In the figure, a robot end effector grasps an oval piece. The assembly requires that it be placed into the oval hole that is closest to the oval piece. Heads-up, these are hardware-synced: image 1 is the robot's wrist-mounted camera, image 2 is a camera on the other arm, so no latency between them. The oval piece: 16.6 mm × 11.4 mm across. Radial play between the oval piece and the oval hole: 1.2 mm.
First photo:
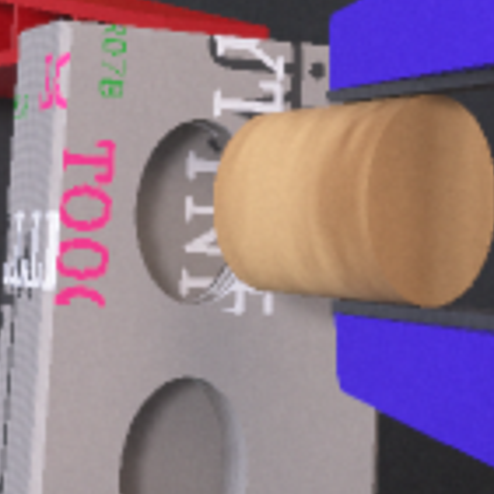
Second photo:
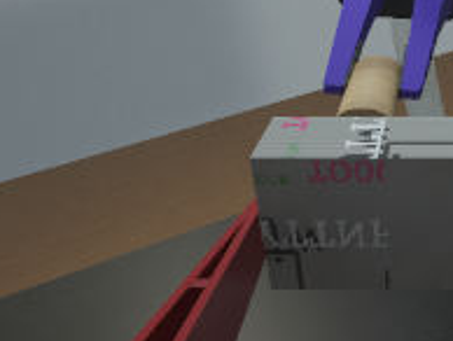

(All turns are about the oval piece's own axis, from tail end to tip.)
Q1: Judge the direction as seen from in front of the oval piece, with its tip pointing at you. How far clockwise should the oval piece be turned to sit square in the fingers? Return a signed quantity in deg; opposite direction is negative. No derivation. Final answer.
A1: 4
